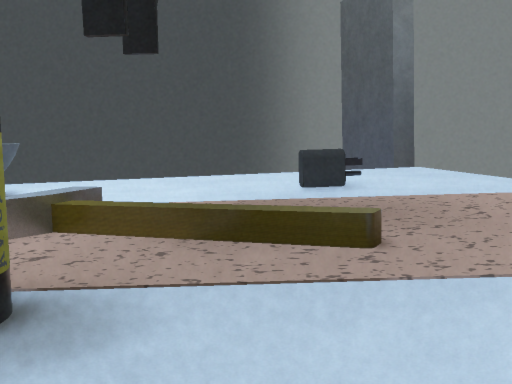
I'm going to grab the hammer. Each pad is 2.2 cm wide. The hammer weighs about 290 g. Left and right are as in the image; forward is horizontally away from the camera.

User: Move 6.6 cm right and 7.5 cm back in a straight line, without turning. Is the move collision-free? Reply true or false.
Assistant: true
